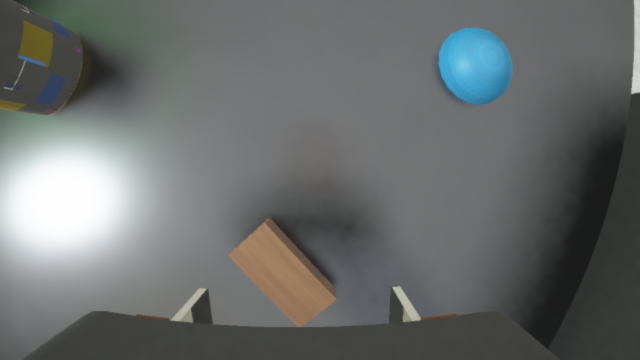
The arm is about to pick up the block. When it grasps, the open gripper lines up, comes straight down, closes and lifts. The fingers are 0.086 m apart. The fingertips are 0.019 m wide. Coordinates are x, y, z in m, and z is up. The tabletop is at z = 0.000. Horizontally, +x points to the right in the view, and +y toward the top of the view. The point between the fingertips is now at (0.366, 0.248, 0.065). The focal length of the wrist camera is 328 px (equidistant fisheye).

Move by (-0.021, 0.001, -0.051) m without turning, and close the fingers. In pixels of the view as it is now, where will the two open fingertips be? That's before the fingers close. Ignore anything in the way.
(204, 270) and (339, 270)

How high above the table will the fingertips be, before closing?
0.014 m

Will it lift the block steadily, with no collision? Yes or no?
Yes

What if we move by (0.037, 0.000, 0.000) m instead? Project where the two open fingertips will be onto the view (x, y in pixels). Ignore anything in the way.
(285, 310) and (459, 299)
